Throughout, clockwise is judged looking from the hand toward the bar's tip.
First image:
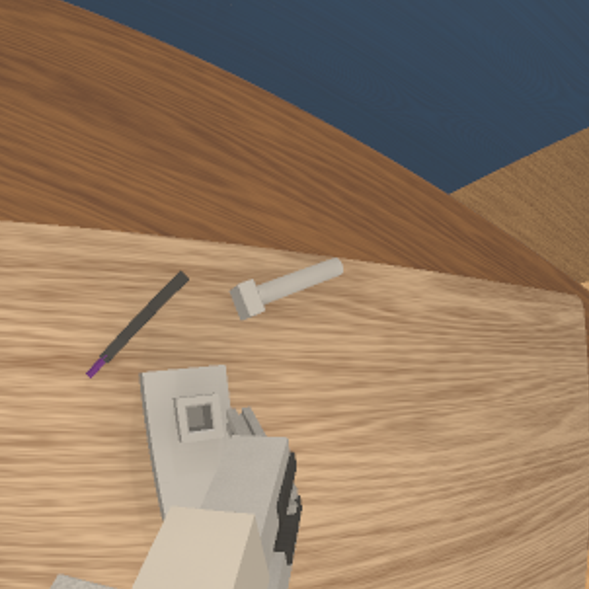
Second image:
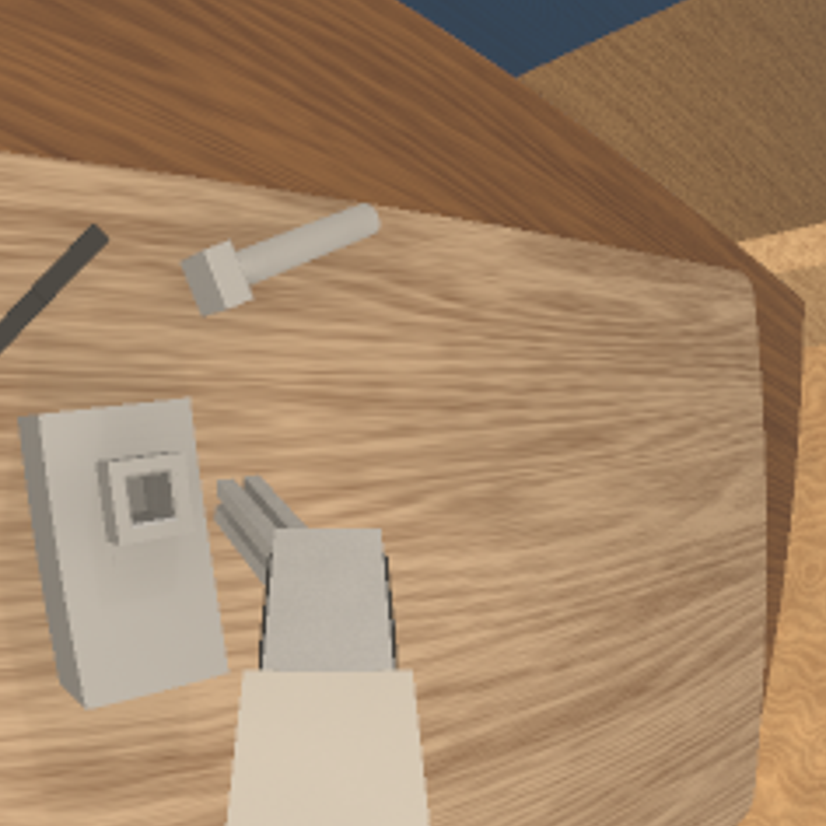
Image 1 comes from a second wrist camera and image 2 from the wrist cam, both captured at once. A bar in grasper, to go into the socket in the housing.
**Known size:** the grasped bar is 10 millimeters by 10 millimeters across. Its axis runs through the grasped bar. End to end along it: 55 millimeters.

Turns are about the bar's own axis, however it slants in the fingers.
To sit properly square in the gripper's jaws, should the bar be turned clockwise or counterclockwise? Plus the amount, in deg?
9° counterclockwise
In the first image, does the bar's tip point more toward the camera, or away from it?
Away
